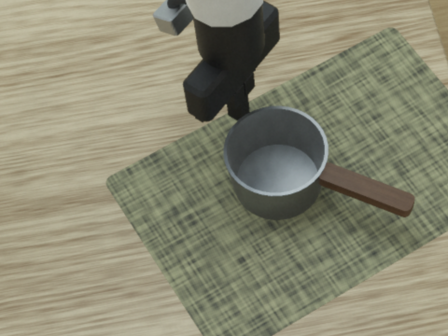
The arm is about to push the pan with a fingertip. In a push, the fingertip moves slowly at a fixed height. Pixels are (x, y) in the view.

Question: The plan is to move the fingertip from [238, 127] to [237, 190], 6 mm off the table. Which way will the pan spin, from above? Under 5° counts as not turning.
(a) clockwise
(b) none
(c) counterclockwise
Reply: c

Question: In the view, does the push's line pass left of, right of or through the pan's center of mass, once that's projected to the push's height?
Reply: Left of it

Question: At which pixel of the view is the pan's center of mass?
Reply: [282, 170]
